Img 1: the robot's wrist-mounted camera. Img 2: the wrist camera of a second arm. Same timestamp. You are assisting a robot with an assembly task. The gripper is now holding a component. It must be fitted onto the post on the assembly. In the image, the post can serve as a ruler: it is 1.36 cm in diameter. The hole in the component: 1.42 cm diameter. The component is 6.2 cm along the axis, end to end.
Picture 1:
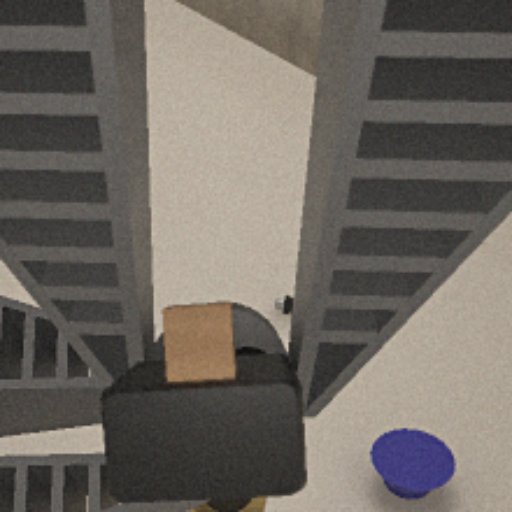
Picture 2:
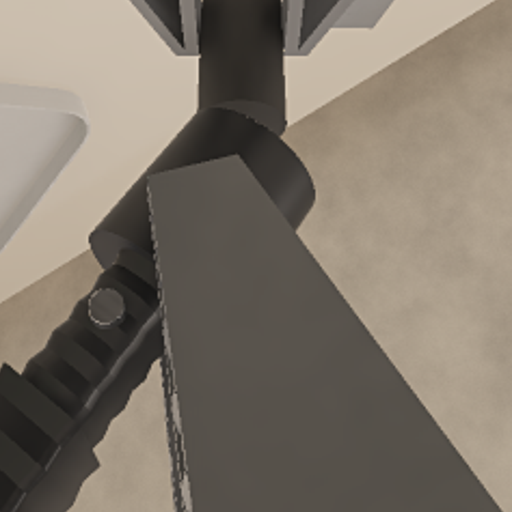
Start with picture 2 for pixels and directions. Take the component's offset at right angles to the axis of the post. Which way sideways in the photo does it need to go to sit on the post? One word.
left

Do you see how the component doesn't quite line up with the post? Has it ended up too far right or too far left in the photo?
It's ended up too far right.

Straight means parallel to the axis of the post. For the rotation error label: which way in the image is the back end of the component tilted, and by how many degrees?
Left, 33°

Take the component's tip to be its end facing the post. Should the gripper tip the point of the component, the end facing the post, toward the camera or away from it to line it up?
Toward the camera

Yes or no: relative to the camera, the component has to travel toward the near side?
No
